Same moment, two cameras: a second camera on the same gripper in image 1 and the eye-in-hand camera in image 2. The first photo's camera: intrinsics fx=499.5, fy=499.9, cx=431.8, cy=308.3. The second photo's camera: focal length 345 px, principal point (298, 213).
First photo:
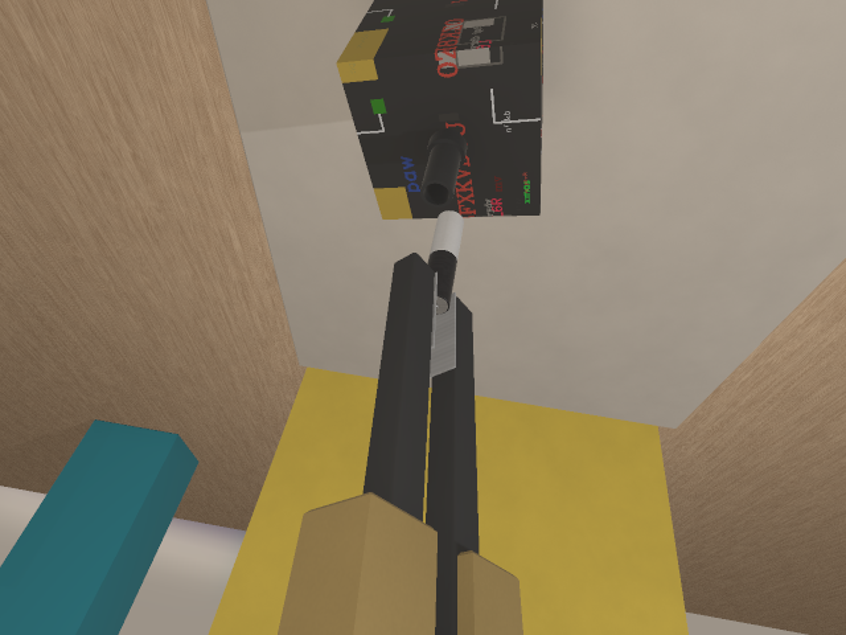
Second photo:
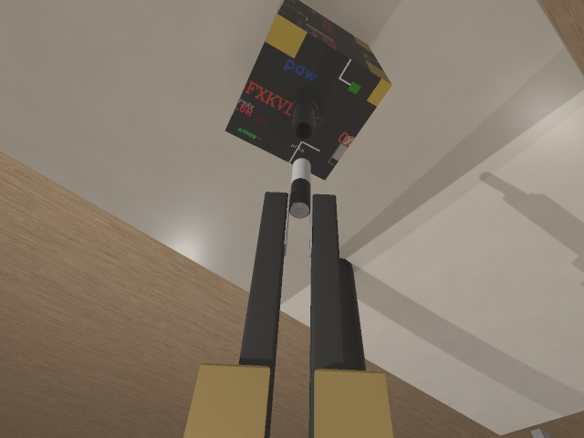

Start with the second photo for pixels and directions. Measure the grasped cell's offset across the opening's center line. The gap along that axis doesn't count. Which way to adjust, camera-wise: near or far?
Near.
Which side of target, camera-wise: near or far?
Far.
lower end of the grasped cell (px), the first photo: (450, 220)
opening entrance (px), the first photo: (436, 194)
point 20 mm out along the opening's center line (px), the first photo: (429, 224)
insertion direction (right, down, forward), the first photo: [0.15, -0.76, 0.63]
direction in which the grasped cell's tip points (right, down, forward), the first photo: [0.15, -0.76, 0.63]
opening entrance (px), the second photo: (303, 131)
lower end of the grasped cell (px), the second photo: (301, 165)
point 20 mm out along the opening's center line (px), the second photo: (302, 145)
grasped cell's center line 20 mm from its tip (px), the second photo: (300, 184)
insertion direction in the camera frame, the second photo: [0.03, -0.60, 0.80]
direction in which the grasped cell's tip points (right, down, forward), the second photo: [0.03, -0.60, 0.80]
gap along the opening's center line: 24.0 mm
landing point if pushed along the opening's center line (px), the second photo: (302, 147)
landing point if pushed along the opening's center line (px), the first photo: (458, 183)
